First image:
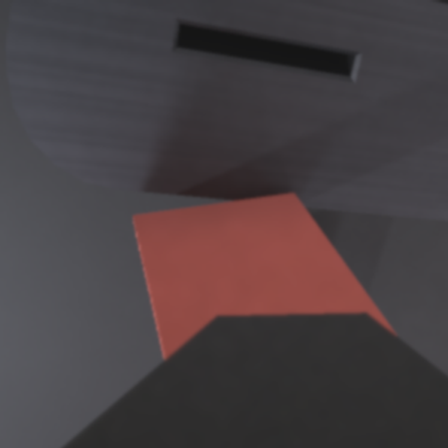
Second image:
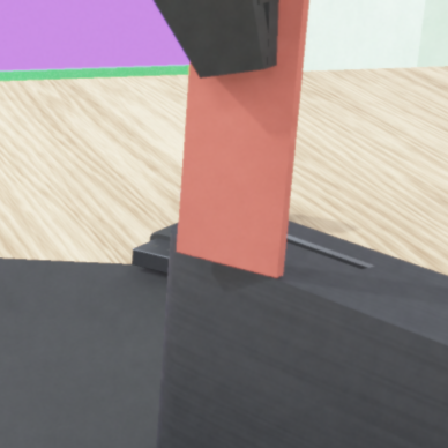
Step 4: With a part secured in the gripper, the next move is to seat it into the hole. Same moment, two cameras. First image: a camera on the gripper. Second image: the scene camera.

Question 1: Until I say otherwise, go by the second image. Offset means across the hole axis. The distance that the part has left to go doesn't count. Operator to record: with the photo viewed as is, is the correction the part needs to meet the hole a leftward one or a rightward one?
Rightward
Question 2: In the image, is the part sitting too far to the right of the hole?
No
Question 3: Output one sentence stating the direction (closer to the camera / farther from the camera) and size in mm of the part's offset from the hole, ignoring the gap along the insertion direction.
The part is 11.8 mm closer to the camera.
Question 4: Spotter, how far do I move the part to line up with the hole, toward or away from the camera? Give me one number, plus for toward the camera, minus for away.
-11.8 mm
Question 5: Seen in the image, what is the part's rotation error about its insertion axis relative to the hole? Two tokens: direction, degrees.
anticlockwise 14
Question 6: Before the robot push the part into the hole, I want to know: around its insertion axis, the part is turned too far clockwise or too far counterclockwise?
Too far counterclockwise
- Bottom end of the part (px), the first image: [215, 210]
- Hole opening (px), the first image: [270, 52]
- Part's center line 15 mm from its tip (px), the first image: [240, 264]
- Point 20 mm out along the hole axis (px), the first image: [324, 99]
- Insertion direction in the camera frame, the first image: [-0.28, -0.57, 0.77]
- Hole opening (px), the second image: [321, 250]
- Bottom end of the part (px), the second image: [228, 263]
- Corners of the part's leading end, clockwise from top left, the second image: [176, 252], [182, 249], [282, 275], [276, 278]
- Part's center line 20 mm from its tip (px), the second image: [237, 153]
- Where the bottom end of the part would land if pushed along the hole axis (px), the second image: [228, 264]
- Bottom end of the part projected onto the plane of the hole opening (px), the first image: [215, 210]
